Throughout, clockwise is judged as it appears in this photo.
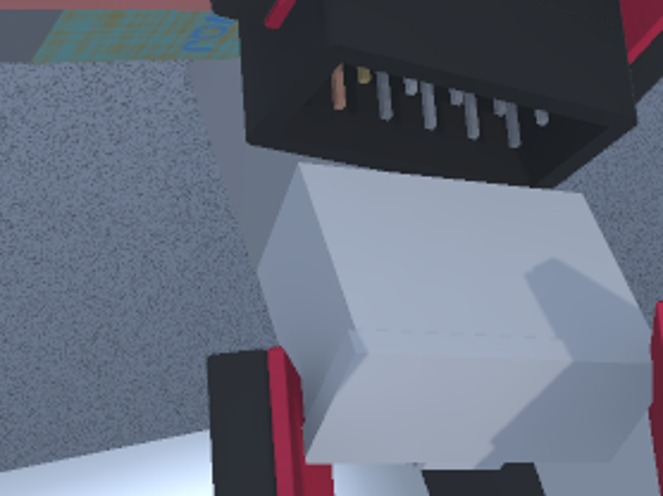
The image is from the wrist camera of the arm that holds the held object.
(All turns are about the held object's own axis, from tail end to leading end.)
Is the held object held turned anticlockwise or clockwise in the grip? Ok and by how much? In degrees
29° clockwise
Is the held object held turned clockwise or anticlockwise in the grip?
Clockwise
